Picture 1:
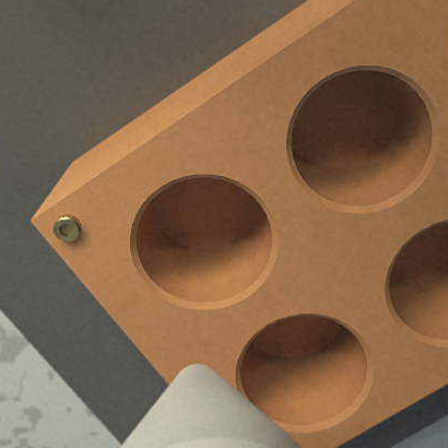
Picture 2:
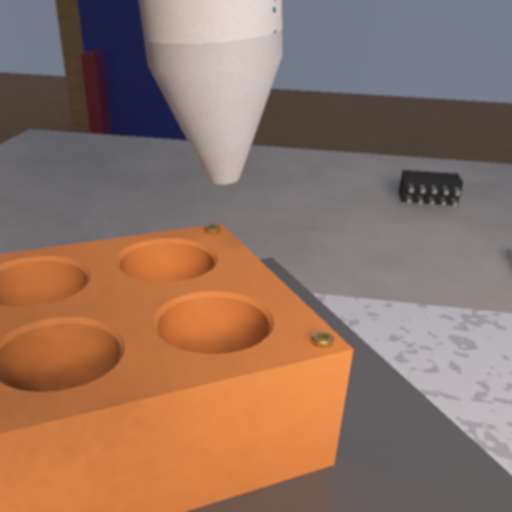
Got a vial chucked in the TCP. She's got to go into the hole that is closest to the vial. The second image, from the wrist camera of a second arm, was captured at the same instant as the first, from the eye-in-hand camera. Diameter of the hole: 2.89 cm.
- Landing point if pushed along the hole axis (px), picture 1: (201, 281)
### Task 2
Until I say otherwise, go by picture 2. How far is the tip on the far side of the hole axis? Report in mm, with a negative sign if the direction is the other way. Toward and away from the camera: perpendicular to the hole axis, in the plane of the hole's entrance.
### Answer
8.4
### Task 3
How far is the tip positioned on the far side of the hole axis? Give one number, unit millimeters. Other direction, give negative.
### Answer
8.4
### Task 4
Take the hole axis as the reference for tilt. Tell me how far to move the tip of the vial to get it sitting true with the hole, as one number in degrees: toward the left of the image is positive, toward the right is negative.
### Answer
5°
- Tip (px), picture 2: (224, 179)
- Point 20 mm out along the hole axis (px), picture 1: (202, 292)
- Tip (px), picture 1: (197, 383)
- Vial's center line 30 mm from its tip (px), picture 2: (213, 32)
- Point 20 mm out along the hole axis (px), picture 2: (213, 247)
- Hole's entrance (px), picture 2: (213, 319)
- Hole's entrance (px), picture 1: (204, 244)
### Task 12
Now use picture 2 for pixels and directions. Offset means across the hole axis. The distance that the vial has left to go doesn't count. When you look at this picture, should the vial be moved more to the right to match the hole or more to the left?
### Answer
left
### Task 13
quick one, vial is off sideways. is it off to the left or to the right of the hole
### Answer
to the right
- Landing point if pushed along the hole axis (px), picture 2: (223, 304)
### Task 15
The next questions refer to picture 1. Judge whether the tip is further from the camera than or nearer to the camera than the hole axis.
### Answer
Further
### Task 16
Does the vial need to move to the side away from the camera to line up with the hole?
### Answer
No
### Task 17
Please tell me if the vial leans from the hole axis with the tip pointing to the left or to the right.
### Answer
Left
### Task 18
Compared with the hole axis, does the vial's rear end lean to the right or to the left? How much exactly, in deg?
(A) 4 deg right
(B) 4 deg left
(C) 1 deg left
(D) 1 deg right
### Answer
A
